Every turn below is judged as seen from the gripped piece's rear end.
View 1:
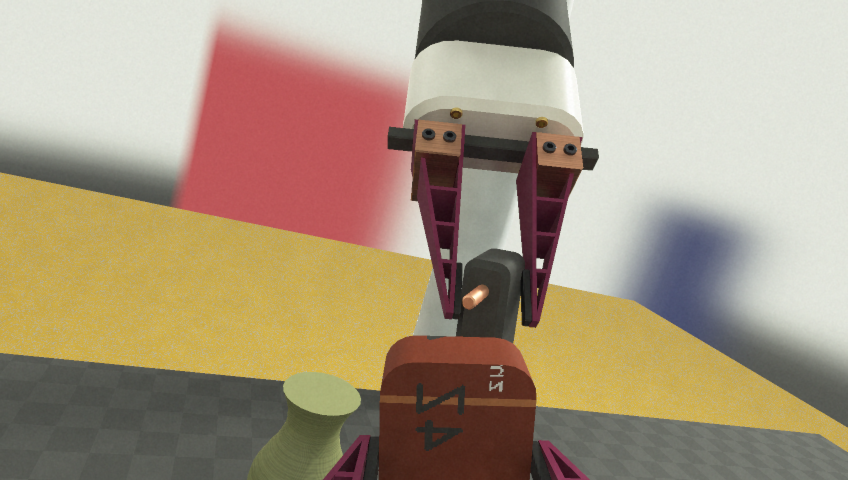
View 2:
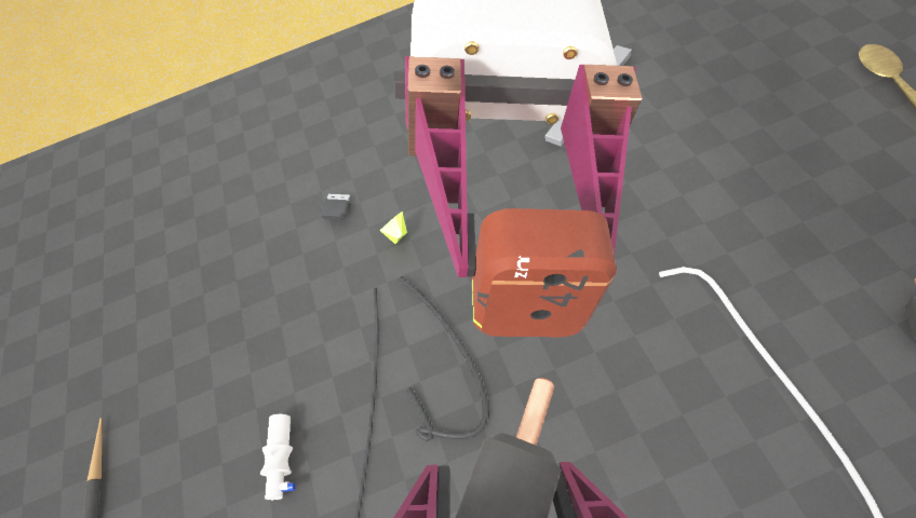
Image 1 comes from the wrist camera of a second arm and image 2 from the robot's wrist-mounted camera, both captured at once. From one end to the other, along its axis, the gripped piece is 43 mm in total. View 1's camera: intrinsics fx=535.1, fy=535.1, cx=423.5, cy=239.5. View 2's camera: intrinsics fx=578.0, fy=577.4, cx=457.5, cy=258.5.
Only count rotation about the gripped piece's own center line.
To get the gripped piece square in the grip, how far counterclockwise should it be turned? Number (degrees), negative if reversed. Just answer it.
0
